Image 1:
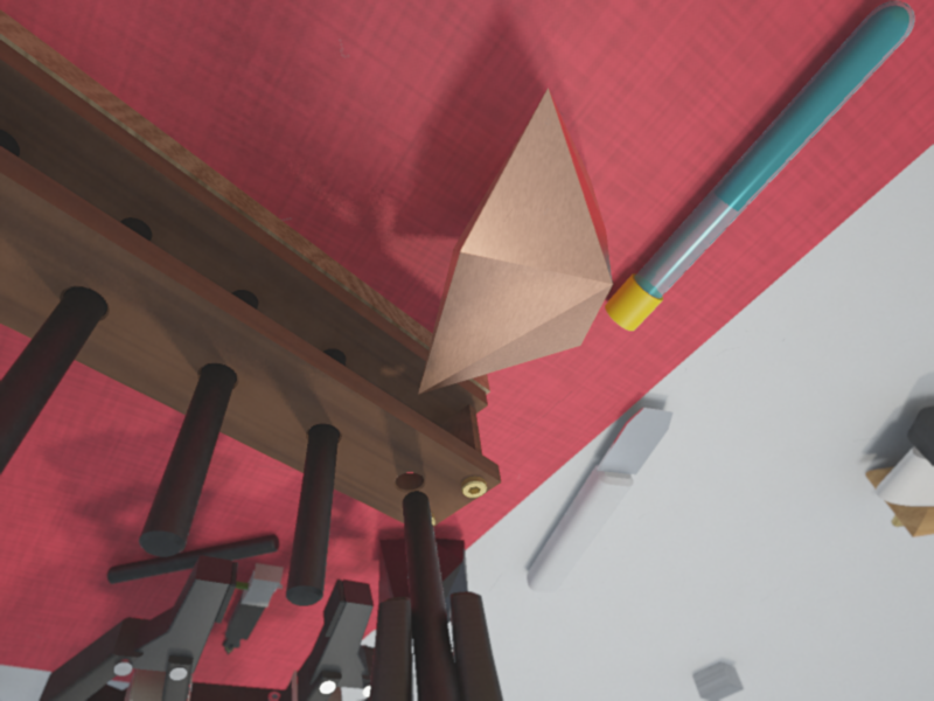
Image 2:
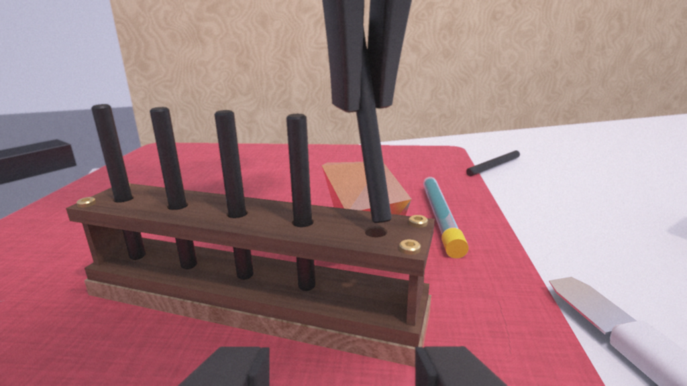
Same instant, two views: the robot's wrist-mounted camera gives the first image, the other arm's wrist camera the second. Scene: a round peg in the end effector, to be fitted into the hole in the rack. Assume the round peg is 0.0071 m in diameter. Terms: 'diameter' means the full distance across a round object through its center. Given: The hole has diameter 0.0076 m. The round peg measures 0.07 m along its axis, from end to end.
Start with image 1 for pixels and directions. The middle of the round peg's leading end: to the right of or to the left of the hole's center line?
right

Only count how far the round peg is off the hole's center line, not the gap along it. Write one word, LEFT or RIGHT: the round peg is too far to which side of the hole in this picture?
RIGHT

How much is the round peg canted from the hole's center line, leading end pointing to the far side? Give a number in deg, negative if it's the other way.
22

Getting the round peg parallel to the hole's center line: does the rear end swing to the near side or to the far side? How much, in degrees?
22° to the far side

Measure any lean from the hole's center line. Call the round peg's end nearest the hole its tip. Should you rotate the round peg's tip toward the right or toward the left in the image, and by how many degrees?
Toward the right, 2°

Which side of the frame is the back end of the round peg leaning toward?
Right

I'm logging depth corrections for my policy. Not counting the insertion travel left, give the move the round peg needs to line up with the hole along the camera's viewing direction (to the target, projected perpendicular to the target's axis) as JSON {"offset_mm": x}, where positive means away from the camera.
{"offset_mm": -1.9}

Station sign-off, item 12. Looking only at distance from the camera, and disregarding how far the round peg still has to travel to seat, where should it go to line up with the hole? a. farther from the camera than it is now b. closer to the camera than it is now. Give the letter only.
b

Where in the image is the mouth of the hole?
[409, 482]

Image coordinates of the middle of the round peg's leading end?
[415, 501]

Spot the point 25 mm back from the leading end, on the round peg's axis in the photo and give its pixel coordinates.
[422, 562]

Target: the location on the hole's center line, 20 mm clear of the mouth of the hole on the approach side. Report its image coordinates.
[411, 550]

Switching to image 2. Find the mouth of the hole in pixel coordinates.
[375, 231]

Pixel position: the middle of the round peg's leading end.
[382, 221]

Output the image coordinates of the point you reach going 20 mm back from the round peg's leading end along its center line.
[373, 165]

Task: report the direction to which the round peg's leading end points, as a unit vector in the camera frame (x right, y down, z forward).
[0.15, 0.99, 0.04]

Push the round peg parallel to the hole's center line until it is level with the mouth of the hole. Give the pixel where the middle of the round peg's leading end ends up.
[381, 233]

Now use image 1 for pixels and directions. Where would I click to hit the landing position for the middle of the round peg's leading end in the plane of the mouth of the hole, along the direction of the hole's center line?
[415, 487]
